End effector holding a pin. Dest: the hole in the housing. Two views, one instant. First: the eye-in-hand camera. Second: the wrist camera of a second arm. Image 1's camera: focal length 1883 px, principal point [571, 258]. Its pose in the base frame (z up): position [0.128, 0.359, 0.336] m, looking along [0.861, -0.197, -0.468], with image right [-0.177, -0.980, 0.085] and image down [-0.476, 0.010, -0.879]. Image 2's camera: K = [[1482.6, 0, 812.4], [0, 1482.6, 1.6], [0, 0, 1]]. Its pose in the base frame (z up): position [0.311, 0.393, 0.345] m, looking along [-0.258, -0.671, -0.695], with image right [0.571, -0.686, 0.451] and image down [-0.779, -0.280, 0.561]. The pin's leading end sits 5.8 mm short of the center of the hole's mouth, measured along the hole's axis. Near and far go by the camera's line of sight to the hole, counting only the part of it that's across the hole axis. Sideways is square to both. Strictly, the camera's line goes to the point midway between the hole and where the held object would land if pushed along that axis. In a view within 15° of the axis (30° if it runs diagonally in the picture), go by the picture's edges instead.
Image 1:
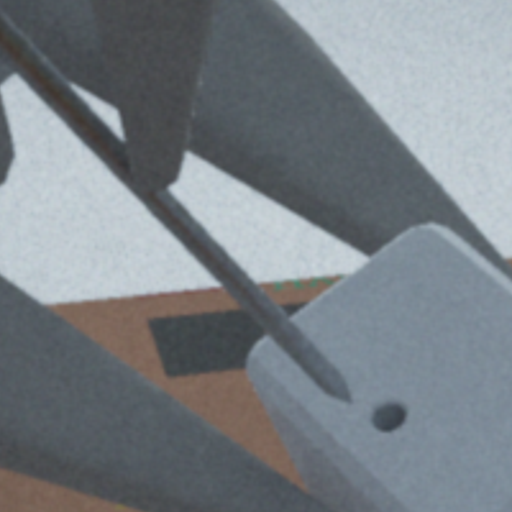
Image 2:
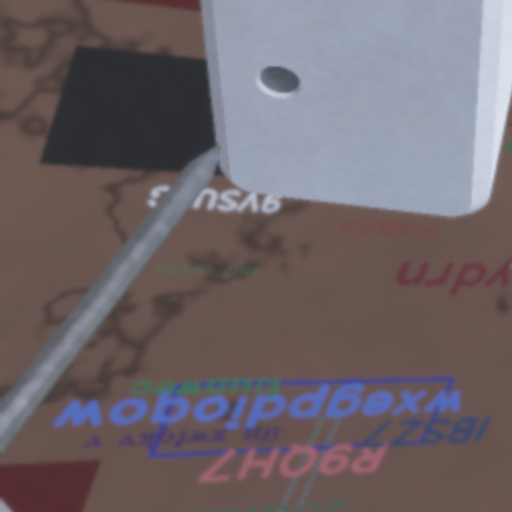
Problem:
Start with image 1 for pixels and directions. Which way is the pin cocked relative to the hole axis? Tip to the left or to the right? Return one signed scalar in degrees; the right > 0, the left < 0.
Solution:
12
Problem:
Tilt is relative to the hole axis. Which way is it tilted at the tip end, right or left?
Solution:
right
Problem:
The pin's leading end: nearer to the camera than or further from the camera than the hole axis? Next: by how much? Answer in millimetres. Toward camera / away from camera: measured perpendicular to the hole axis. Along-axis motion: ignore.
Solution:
1.9 mm nearer
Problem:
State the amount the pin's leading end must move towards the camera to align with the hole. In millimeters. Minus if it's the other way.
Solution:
-1.9
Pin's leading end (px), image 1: [351, 402]
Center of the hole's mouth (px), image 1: [388, 415]
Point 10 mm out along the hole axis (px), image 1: [355, 341]
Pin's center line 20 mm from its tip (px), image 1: [218, 263]
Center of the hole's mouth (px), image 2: [278, 82]
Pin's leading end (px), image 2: [220, 145]
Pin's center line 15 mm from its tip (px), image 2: [103, 294]
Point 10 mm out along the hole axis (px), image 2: [240, 183]
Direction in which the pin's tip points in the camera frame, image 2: [0.18, -0.56, 0.81]
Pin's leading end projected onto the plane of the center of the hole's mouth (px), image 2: [243, 88]
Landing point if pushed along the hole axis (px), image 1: [370, 444]
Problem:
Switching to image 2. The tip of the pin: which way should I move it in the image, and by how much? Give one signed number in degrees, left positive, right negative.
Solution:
12°
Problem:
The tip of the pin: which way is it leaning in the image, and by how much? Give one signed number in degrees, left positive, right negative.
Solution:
-12°
